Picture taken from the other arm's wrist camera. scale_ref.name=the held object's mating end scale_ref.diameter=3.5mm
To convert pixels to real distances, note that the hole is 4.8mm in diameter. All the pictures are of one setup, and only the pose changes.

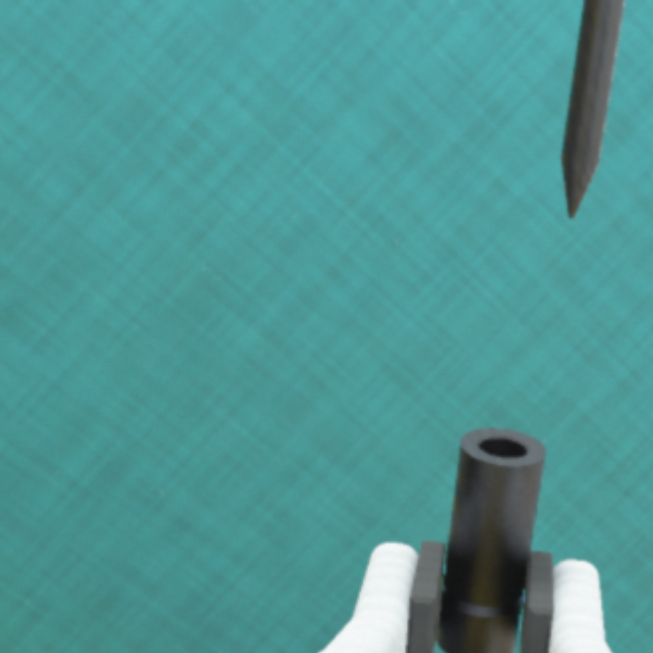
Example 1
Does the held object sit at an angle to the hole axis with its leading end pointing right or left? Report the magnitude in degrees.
0.0°
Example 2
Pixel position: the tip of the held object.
(571, 217)
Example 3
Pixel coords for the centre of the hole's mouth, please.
(503, 446)

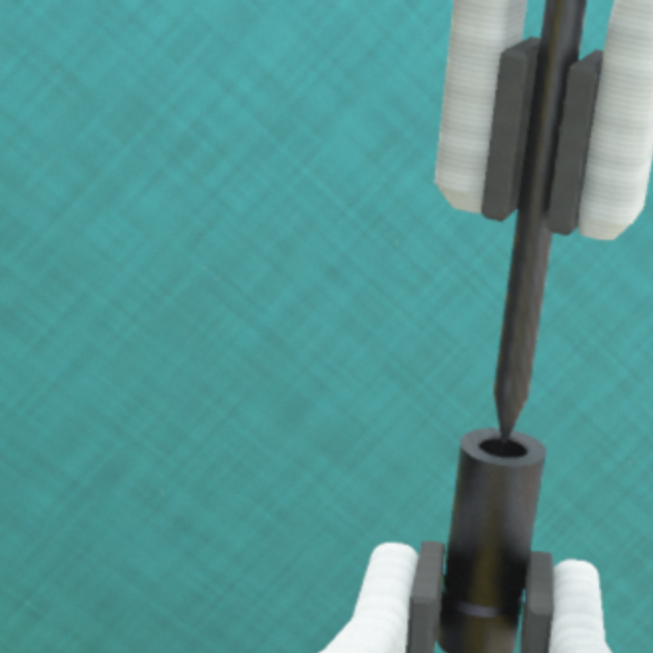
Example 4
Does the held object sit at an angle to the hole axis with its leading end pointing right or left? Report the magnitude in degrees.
0.0°
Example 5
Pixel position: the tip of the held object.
(504, 442)
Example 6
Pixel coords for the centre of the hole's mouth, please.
(503, 446)

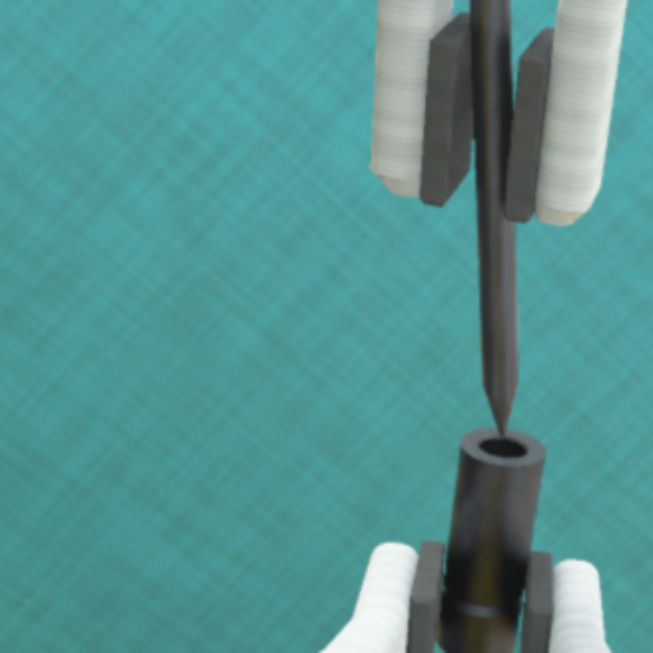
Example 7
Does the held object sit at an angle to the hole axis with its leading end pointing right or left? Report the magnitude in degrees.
right, 8.8°
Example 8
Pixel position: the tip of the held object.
(501, 434)
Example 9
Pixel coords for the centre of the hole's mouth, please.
(503, 446)

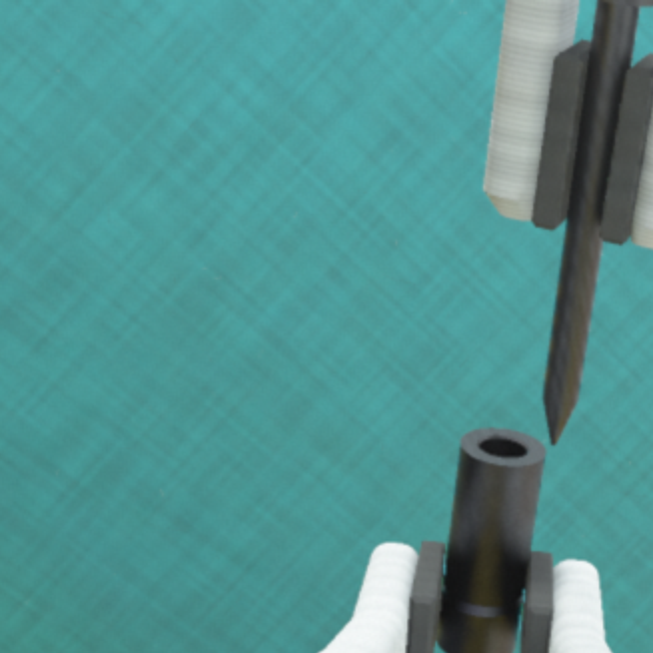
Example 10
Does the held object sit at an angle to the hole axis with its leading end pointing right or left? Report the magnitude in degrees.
right, 0.7°
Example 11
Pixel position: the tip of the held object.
(553, 444)
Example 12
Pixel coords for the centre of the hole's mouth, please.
(503, 446)

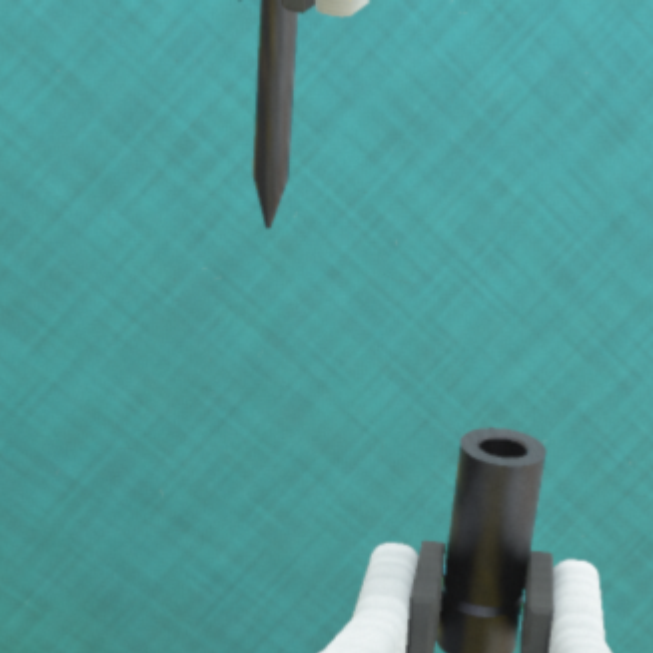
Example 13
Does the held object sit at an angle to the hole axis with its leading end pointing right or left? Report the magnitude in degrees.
0.0°
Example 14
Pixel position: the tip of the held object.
(268, 228)
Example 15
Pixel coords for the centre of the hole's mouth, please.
(503, 446)

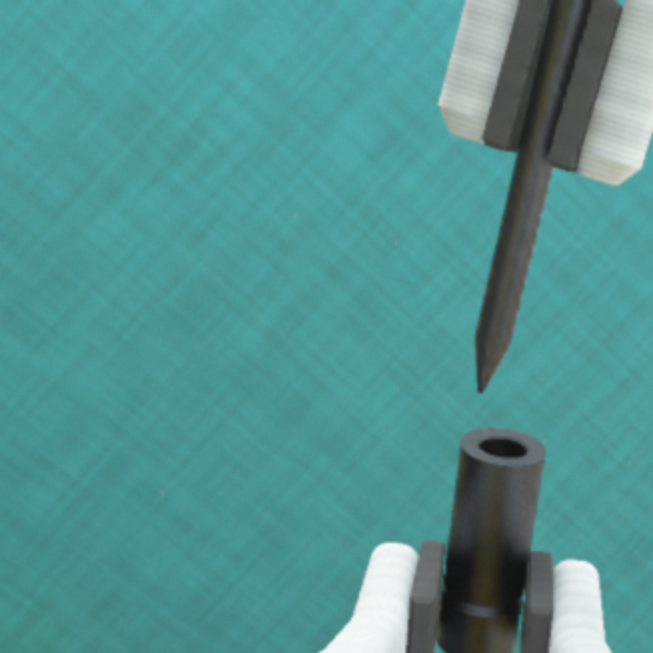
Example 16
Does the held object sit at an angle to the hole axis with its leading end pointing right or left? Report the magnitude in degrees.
left, 5.6°
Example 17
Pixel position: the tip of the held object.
(479, 392)
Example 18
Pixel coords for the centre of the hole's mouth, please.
(503, 446)

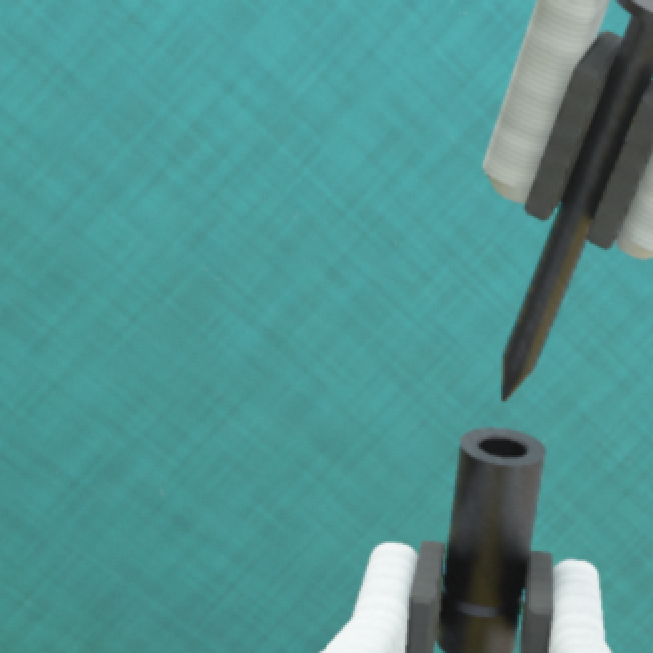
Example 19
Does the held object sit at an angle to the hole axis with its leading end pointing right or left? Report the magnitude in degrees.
left, 10.7°
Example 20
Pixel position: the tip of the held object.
(503, 400)
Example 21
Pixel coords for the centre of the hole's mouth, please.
(503, 446)

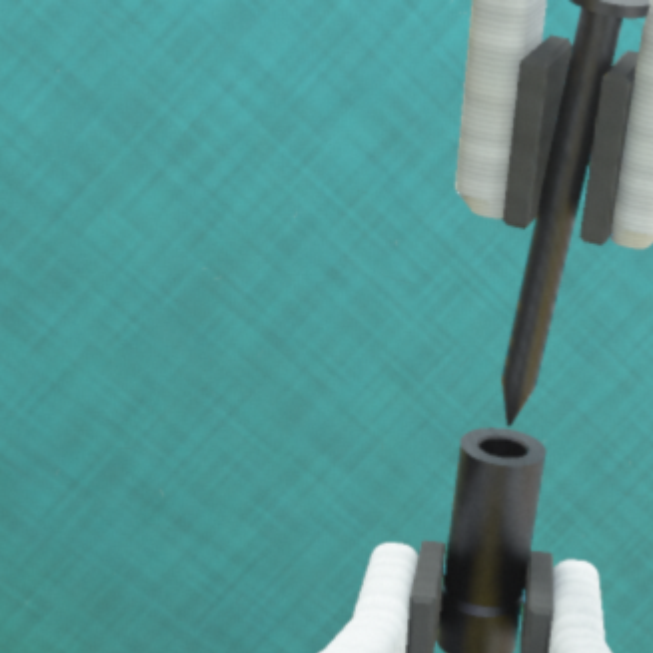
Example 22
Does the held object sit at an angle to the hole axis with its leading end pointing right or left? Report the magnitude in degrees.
left, 3.8°
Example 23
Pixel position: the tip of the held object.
(508, 424)
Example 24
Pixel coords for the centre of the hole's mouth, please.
(503, 446)
